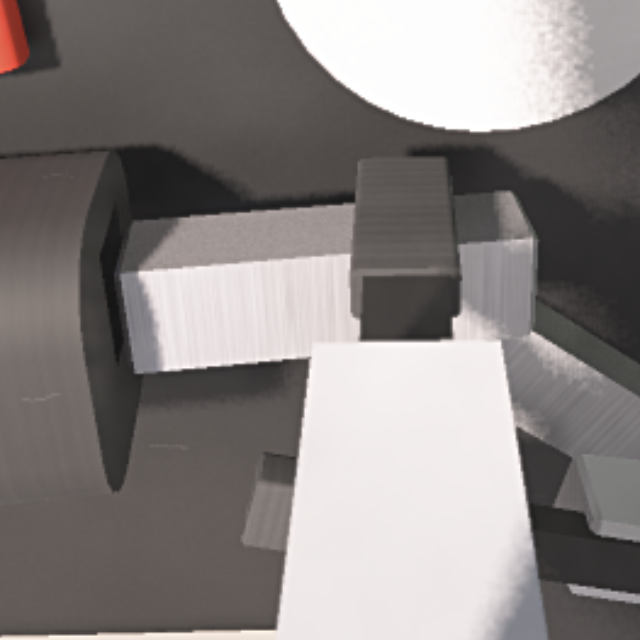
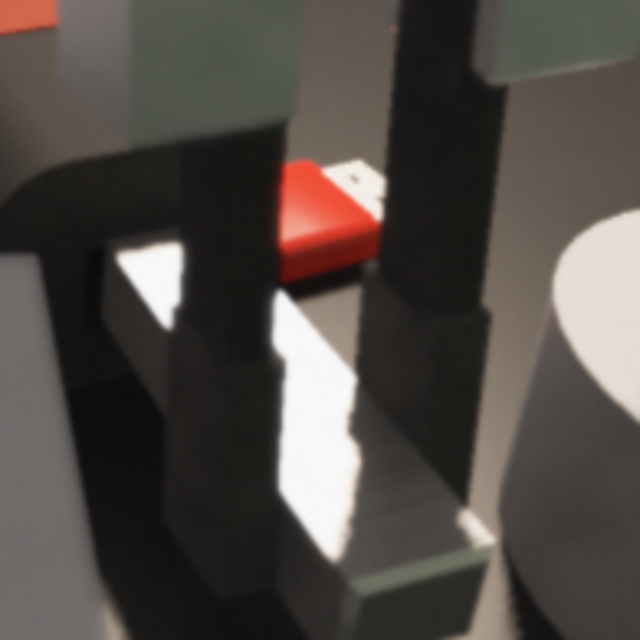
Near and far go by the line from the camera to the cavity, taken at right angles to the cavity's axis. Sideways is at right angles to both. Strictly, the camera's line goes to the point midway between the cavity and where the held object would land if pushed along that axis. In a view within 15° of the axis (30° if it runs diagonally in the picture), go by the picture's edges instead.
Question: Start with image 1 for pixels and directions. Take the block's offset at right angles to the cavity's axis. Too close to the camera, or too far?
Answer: Too close.

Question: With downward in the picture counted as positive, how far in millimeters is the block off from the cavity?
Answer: +2.0 mm

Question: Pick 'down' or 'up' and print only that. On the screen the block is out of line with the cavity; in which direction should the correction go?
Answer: up

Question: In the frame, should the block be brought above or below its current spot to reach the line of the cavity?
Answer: Above
